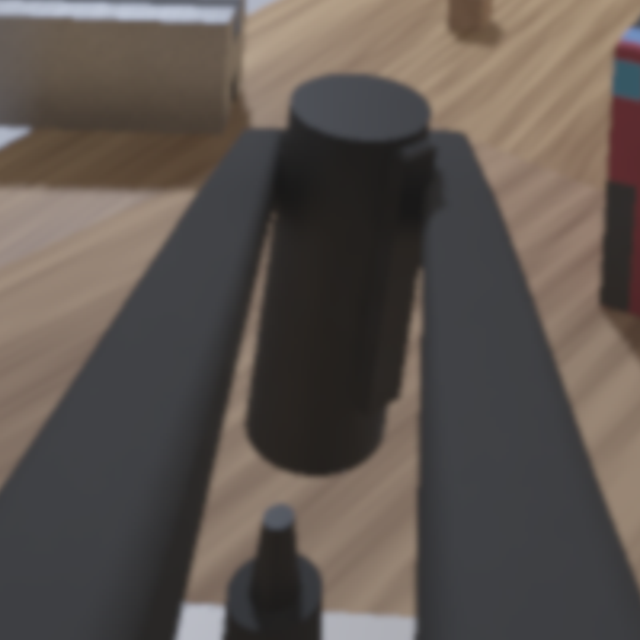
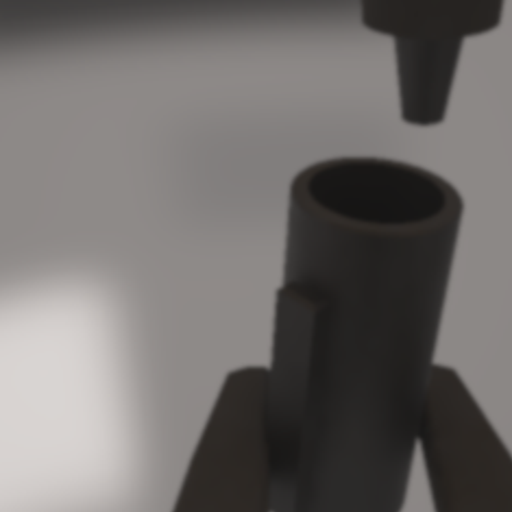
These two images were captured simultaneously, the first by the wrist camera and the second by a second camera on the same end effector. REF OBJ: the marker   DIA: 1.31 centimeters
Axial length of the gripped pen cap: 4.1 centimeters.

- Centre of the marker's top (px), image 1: [278, 515]
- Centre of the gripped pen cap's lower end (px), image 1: [315, 424]
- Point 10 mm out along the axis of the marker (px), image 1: [283, 436]
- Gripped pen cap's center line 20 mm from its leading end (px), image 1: [337, 270]
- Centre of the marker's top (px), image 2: [422, 117]
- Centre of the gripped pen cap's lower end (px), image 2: [376, 191]
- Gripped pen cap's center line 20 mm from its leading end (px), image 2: [354, 346]
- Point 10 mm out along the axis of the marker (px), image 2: [416, 211]
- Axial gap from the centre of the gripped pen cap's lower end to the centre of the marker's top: 9.2 mm
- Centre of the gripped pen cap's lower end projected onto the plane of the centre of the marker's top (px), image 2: [379, 106]
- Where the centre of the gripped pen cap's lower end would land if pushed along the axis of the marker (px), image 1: [311, 496]

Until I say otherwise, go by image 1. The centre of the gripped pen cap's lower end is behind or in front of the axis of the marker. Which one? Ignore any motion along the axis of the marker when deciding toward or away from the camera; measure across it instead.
Behind

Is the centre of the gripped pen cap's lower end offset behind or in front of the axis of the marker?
Behind

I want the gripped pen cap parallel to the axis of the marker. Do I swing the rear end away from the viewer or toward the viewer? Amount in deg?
Away, 1°

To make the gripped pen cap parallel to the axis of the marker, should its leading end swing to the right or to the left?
Right

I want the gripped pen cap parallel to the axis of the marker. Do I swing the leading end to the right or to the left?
Right

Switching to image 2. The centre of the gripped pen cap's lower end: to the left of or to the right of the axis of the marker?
Left

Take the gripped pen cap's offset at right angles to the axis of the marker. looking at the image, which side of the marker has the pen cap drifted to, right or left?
left

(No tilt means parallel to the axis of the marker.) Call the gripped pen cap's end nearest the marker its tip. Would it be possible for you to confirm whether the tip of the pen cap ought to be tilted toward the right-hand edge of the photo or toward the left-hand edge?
It ought to be tilted toward the left-hand edge.

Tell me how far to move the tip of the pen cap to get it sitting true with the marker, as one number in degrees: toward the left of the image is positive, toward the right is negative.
5°
